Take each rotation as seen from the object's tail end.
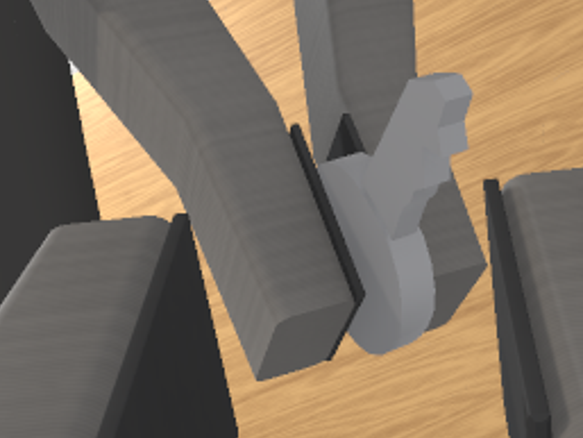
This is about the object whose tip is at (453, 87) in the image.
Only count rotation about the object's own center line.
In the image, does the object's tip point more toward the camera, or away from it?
toward
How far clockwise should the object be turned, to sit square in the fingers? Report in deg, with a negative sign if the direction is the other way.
-5
